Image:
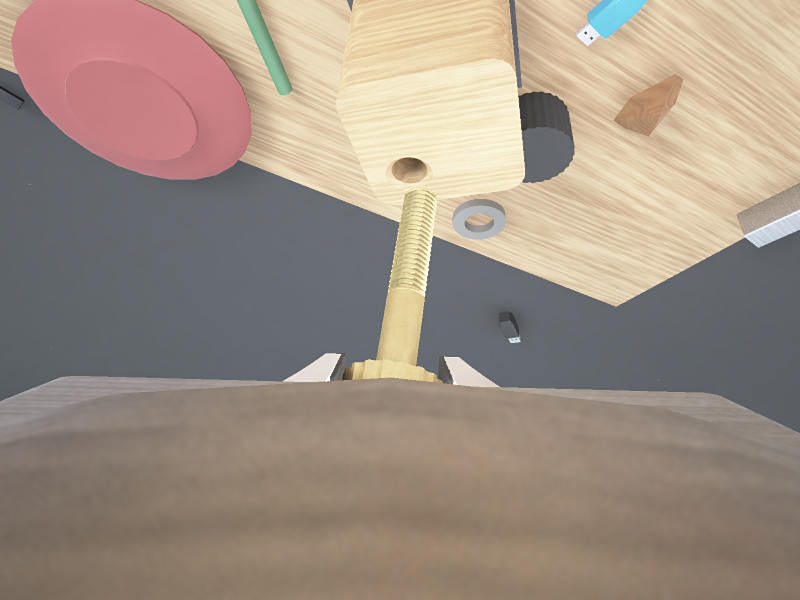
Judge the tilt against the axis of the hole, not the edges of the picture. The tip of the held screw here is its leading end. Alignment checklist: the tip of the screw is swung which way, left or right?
right
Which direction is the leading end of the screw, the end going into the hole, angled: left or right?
right
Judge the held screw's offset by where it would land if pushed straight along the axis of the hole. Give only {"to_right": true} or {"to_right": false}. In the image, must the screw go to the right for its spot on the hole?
{"to_right": false}
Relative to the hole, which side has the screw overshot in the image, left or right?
Right
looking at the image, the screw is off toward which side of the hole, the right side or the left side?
the right side
